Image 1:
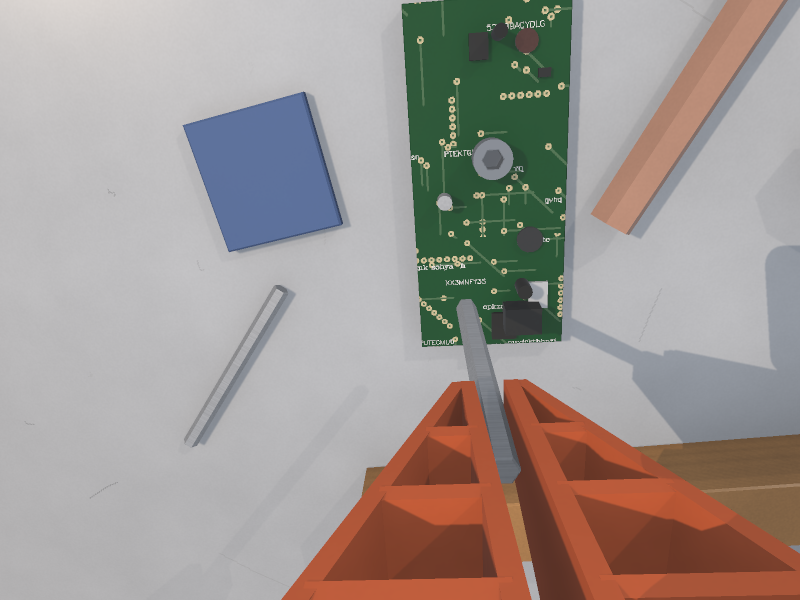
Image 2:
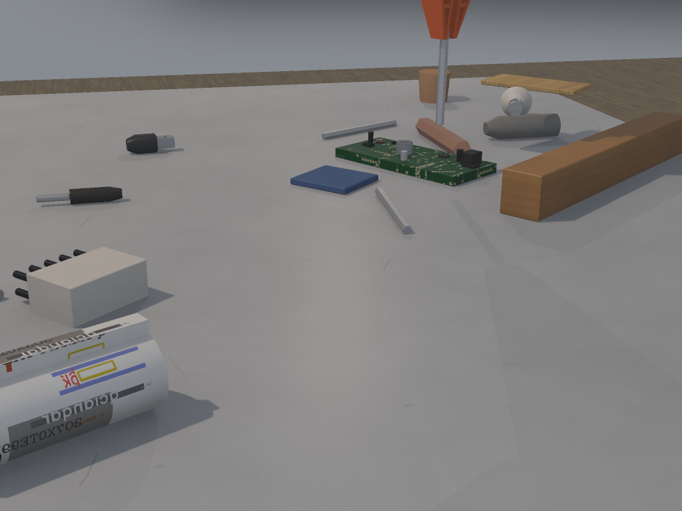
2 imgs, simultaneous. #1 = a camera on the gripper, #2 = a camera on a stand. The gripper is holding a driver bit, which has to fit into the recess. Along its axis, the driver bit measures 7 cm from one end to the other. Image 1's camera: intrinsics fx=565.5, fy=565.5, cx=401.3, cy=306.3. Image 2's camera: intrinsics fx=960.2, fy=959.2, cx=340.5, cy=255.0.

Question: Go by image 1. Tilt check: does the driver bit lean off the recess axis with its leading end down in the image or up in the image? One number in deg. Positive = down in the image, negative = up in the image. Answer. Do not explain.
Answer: 0
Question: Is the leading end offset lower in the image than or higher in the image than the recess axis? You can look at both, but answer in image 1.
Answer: lower
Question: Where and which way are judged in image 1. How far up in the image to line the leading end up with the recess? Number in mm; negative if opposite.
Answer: 35.7
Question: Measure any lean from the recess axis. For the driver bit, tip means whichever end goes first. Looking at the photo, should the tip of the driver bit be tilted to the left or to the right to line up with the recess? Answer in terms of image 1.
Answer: To the right.
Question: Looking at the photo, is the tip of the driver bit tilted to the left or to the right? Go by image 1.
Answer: To the left.
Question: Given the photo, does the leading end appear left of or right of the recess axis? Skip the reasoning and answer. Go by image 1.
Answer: left
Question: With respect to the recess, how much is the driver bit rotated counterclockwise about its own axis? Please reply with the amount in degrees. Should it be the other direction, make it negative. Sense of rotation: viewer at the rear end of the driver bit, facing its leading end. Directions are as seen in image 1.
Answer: -1
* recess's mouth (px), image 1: (493, 159)
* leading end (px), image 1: (466, 306)
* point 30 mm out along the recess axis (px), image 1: (506, 174)
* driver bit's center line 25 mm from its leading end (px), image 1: (474, 345)
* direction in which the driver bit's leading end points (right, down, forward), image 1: [0.03, -0.34, 0.94]
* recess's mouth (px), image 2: (404, 141)
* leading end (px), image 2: (439, 124)
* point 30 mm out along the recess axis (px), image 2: (405, 95)
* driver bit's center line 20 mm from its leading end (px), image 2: (441, 91)
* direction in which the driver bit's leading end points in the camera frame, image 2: [-0.02, 0.94, 0.33]
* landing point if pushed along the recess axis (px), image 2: (438, 154)
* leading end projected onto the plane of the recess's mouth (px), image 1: (462, 284)
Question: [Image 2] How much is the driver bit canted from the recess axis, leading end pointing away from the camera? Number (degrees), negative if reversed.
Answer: -1
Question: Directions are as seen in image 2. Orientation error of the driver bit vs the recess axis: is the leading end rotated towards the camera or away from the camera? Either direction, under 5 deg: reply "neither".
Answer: neither
